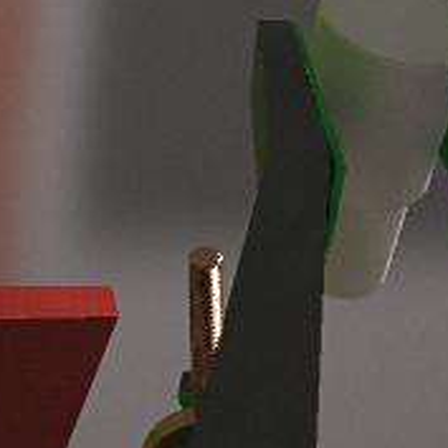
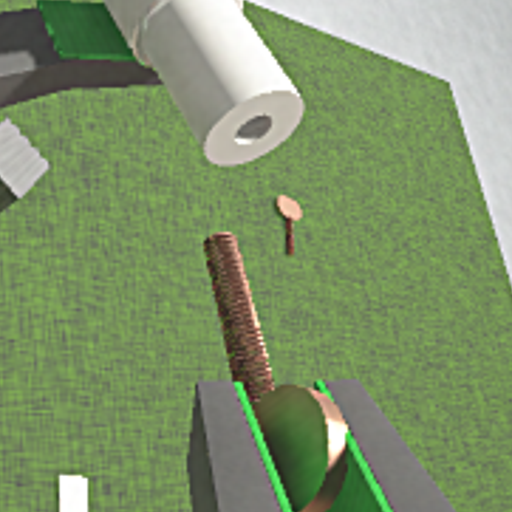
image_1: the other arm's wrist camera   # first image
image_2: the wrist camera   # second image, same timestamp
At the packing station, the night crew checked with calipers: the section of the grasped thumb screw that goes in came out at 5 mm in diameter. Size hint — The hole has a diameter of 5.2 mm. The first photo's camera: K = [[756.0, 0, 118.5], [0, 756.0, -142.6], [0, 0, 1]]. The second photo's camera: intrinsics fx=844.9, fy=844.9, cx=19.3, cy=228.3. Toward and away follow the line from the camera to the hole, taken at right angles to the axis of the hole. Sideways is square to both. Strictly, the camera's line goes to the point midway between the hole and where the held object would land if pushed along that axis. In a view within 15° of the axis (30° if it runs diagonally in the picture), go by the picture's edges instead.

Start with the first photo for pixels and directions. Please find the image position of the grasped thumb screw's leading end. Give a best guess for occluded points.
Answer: (204, 256)

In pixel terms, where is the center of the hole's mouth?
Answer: (336, 251)

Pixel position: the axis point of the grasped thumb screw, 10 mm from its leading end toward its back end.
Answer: (205, 315)

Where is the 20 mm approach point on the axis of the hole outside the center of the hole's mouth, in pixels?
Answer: (316, 330)

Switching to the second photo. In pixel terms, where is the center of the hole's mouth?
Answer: (254, 129)

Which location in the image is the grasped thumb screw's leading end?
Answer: (219, 242)

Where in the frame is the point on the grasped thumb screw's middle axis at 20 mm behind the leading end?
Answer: (247, 359)

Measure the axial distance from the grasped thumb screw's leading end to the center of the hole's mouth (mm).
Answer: 4.7

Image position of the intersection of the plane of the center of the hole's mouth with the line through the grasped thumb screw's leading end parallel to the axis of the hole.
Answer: (205, 217)

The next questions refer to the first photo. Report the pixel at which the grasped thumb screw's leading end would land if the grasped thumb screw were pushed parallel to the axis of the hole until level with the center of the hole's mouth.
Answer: (206, 236)

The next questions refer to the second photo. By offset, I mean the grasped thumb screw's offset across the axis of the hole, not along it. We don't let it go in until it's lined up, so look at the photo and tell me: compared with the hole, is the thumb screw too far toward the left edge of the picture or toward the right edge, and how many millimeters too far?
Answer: Toward the left edge, 11.5 mm

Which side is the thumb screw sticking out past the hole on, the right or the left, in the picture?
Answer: left

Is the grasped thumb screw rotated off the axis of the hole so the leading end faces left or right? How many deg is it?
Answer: 10.9° right

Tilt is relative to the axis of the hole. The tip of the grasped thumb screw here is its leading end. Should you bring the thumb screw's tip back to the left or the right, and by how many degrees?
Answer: The left, 10.9°

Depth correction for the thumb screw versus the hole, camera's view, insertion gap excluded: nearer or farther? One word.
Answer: nearer

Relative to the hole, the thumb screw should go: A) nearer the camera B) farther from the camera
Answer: A

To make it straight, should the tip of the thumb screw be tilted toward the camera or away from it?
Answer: The tip should be tilted 15.7° toward the camera.
